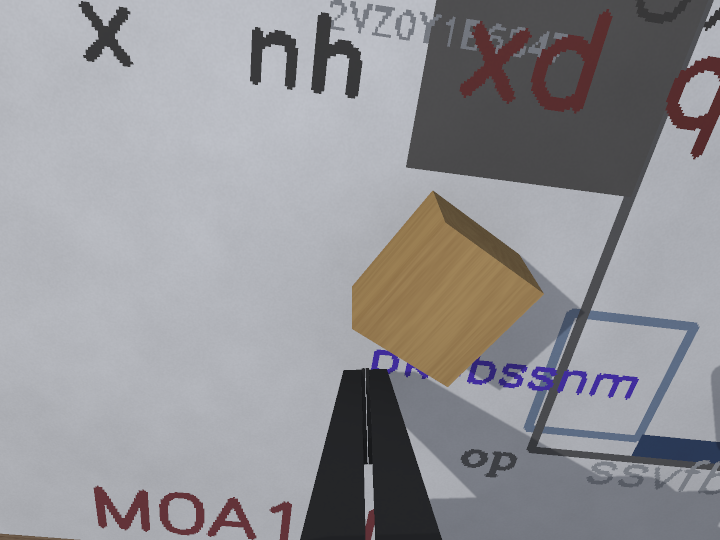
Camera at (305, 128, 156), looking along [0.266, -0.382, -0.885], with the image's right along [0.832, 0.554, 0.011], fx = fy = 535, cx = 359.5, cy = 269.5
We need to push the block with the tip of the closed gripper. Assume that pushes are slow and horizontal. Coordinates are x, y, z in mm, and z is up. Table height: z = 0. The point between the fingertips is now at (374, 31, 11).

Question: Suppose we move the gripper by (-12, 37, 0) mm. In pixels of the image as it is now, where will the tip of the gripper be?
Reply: (400, 285)

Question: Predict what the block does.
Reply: It slides, and turns clockwise by about 25° (seen from above).
